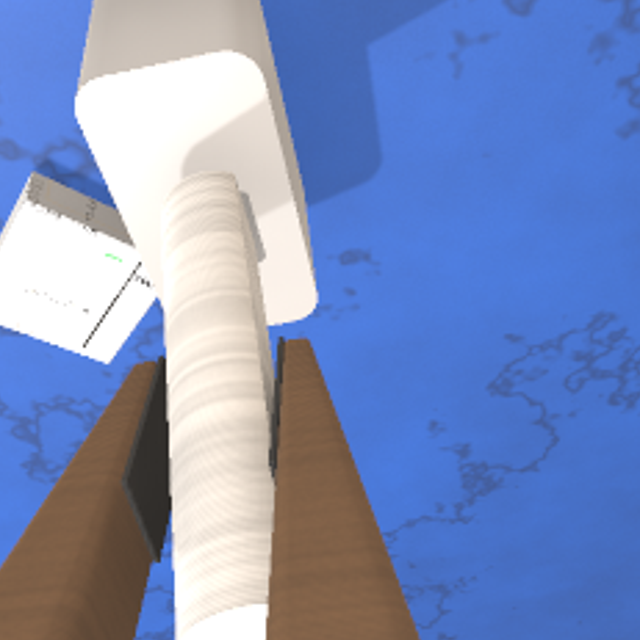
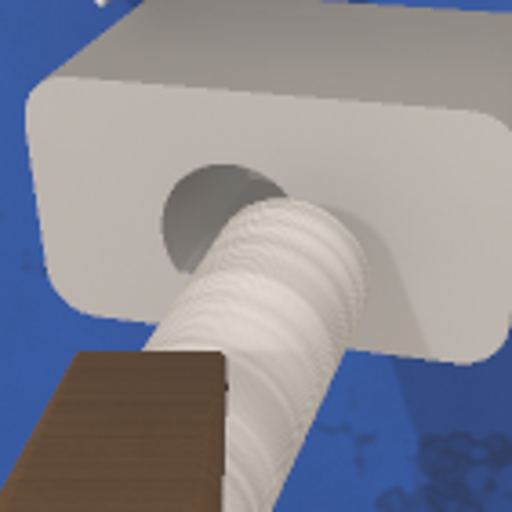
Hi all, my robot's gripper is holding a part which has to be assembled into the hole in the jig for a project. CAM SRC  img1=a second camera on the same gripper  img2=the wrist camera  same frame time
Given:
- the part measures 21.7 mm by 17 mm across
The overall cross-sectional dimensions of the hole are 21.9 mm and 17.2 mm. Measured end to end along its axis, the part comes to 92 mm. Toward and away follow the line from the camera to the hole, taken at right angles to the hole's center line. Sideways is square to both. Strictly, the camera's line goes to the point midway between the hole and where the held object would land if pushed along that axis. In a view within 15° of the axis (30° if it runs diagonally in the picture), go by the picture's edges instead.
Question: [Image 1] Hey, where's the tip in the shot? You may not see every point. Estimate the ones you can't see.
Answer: (215, 217)
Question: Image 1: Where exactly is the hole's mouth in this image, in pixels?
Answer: (229, 232)
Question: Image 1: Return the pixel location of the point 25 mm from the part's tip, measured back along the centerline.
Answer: (224, 300)
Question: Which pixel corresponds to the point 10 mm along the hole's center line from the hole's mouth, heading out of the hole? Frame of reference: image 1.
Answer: (230, 261)
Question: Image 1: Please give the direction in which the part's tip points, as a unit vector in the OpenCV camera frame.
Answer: [-0.14, -0.76, 0.63]
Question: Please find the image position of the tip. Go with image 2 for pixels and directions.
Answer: (291, 273)
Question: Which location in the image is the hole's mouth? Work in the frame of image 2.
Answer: (234, 238)
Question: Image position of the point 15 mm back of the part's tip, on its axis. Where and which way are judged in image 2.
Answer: (258, 333)
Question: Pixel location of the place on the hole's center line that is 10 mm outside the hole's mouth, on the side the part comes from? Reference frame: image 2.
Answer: (211, 270)
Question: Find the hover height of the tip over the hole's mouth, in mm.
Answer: 8.7
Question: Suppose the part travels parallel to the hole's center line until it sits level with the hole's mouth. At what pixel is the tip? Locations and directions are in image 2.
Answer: (309, 245)
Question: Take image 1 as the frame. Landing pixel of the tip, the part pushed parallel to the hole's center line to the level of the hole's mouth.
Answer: (214, 191)
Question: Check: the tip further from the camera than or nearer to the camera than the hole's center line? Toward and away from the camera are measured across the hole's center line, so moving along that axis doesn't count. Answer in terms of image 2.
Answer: nearer
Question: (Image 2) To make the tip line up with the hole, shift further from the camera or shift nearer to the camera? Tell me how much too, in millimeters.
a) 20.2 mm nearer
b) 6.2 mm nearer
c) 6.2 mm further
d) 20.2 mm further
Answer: c
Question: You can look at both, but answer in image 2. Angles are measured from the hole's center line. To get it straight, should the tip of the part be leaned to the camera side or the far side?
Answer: Lean it 3° to the far side.
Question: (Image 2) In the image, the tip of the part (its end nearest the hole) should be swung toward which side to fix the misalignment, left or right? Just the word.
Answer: right
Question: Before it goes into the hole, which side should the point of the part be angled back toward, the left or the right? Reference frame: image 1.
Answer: It should be angled back toward the right.
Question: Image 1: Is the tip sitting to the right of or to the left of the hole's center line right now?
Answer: left
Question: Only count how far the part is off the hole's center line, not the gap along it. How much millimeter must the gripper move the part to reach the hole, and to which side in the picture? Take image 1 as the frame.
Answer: 2.9 mm to the right
